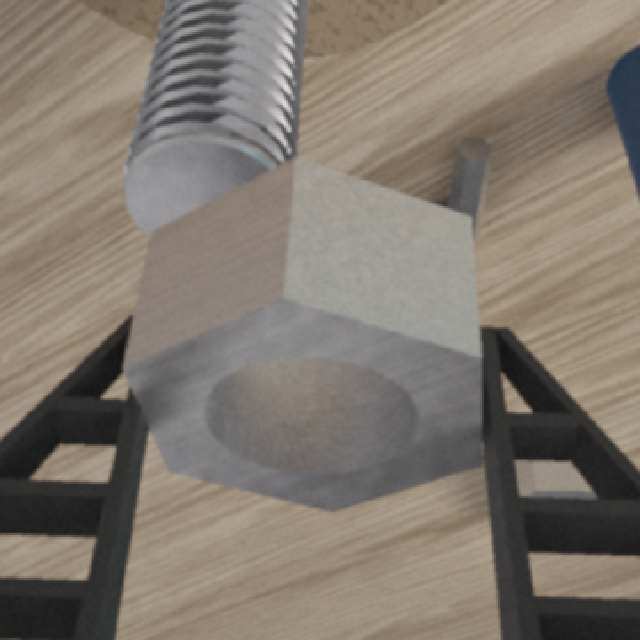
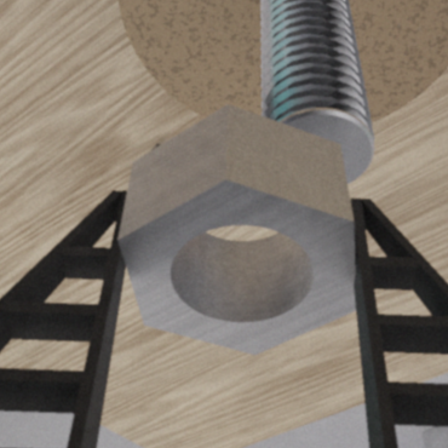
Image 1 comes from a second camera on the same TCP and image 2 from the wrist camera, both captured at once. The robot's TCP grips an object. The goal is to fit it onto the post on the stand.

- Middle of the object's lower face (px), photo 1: (319, 281)
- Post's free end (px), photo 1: (206, 203)
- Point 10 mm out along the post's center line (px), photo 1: (196, 267)
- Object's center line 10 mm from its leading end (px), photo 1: (314, 359)
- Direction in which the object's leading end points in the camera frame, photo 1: [0.05, -0.74, 0.67]
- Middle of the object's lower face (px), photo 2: (242, 196)
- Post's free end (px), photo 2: (319, 154)
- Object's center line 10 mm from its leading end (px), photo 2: (242, 241)
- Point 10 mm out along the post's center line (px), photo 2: (322, 196)
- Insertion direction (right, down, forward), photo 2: [0.02, -0.66, 0.76]
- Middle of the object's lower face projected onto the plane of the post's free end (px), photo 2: (243, 150)
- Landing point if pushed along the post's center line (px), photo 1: (322, 210)
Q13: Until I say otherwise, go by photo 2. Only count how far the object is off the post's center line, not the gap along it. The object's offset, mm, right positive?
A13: -13 mm
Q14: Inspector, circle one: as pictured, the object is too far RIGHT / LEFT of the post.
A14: Left
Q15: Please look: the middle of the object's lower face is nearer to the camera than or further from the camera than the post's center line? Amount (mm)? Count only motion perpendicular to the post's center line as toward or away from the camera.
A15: Nearer, 2 mm
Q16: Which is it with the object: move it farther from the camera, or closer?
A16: Move it farther from the camera, 2 mm.
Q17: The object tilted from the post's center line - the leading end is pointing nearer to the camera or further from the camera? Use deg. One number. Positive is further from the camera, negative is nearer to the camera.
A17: 3
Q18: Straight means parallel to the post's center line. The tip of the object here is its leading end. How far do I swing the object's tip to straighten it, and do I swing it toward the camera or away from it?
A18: 3°, toward the camera
